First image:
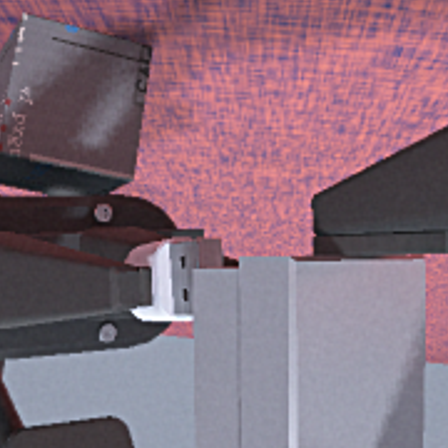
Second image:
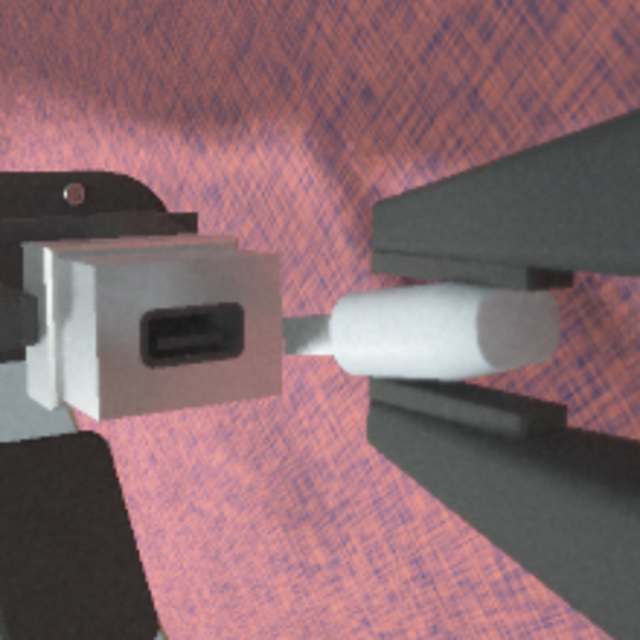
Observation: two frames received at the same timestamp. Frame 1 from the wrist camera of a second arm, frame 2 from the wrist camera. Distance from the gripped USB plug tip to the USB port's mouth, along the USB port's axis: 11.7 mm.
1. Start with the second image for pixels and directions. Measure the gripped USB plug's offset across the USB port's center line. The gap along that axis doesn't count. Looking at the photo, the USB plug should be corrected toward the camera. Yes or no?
Yes
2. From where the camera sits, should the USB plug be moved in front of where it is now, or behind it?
in front
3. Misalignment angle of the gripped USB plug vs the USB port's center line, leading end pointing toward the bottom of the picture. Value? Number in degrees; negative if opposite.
+7
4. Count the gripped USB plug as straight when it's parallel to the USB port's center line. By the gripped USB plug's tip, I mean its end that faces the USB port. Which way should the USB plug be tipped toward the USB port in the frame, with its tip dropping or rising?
rising
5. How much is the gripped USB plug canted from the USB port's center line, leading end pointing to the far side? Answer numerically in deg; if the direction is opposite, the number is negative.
+6
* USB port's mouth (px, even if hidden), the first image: (251, 360)
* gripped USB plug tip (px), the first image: (211, 276)
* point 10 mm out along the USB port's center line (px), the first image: (214, 353)
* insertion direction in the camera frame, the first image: [0.52, 0.01, -0.86]
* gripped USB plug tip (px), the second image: (324, 332)
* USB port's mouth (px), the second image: (193, 334)
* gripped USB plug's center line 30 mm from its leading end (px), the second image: (488, 327)
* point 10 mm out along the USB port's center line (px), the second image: (233, 346)
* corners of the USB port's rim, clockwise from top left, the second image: (147, 319), (236, 310), (237, 349), (149, 360)
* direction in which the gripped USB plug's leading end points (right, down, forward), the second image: [-0.45, 0.13, 0.89]
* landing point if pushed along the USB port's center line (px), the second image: (272, 320)
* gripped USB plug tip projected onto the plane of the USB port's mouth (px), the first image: (254, 277)
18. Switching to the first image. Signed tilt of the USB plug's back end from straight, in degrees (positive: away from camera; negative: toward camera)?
+9°
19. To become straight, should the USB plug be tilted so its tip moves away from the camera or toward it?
It should be tilted so its tip moves away from the camera.
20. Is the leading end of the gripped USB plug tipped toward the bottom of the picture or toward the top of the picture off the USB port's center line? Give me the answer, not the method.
up
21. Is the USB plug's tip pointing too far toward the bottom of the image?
No
